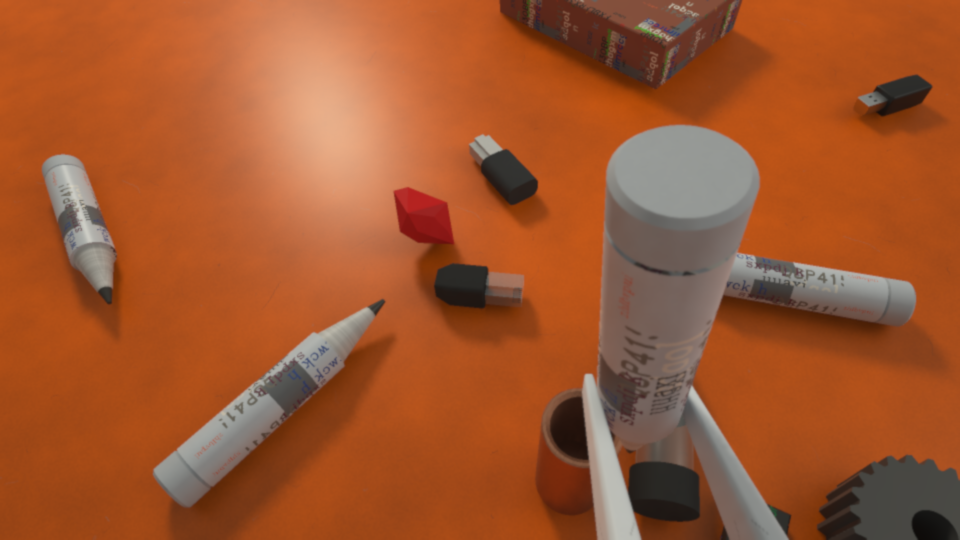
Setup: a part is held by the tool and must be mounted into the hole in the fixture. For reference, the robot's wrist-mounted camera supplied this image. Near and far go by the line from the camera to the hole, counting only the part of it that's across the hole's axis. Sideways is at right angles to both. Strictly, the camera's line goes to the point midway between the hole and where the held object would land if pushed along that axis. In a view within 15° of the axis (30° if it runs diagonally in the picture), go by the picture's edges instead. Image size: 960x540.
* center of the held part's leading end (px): (629, 449)
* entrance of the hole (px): (583, 425)
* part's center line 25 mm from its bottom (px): (636, 411)
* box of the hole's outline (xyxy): [550, 394, 616, 458]
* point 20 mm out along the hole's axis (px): (591, 395)
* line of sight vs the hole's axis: 22°
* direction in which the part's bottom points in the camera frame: [0.14, 0.59, 0.79]
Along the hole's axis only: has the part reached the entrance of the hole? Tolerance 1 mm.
no
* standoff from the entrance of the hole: 8 mm
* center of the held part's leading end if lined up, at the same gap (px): (586, 414)
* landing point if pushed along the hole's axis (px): (624, 460)
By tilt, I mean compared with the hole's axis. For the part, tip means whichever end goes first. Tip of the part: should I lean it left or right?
Left.
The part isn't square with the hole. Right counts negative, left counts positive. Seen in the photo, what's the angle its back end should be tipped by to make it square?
-5°
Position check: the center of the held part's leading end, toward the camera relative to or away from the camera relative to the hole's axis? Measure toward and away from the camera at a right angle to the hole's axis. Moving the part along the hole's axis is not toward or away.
toward
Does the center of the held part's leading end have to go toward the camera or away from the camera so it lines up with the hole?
away
